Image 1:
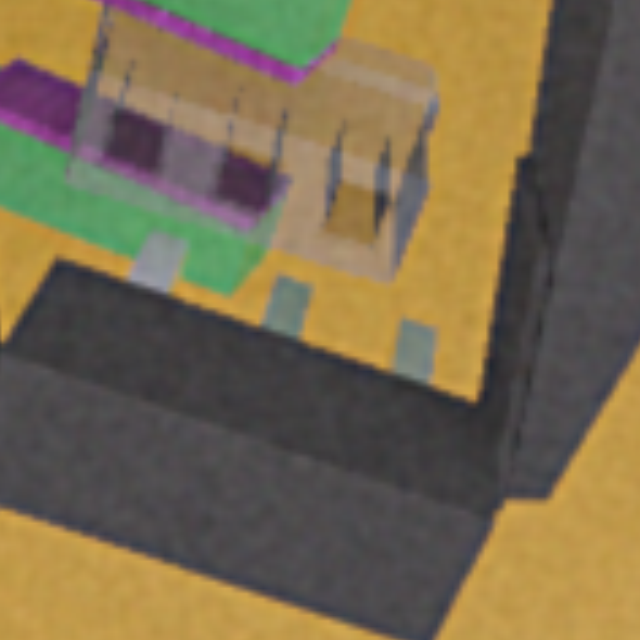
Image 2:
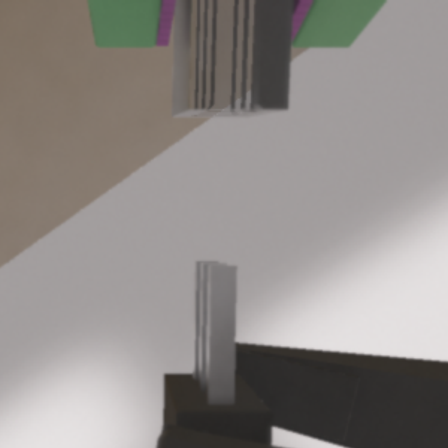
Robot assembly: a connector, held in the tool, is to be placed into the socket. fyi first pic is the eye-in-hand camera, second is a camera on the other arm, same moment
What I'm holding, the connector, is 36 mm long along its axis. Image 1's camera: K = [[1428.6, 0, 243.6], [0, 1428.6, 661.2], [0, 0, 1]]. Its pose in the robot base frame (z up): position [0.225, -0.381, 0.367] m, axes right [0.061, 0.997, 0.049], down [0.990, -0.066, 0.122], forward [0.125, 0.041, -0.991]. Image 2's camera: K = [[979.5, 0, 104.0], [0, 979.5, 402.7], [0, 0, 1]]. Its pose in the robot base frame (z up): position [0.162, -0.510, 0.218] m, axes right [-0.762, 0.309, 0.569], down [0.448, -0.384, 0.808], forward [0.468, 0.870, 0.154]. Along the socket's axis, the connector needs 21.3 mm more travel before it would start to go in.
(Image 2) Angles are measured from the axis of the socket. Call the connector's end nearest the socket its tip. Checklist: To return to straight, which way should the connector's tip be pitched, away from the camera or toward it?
The tip should be pitched 5° toward the camera.

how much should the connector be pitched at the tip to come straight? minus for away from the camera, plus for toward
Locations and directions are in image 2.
+5°

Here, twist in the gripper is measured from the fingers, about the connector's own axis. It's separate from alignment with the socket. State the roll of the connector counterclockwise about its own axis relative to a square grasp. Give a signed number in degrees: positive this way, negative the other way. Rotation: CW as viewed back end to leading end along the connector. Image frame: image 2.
-16

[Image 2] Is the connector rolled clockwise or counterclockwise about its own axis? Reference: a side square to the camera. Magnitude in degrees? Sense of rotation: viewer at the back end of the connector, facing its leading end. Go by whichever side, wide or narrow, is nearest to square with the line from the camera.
6° clockwise

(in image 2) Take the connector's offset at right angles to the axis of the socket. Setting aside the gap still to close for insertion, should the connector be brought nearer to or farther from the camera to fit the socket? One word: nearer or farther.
nearer

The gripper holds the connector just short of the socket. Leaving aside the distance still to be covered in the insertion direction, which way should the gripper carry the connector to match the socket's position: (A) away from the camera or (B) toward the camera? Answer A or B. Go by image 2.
B

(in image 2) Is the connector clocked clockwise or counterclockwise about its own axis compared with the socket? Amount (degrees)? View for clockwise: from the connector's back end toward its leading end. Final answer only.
0°
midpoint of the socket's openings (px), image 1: [246, 182]
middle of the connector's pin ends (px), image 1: [290, 296]
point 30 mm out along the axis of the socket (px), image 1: [221, 323]
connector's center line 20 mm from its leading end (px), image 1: [257, 404]
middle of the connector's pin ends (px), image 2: [213, 262]
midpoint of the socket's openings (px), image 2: [223, 113]
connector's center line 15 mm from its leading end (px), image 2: [212, 362]
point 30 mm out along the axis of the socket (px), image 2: [216, 327]
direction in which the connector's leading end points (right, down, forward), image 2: [0.00, -0.99, -0.17]
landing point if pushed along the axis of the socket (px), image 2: [218, 114]
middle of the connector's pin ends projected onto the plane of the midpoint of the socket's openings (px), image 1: [300, 200]

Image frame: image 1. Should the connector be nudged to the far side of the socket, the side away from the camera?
No

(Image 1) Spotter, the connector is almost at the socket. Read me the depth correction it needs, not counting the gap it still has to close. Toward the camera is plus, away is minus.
+1.0 mm
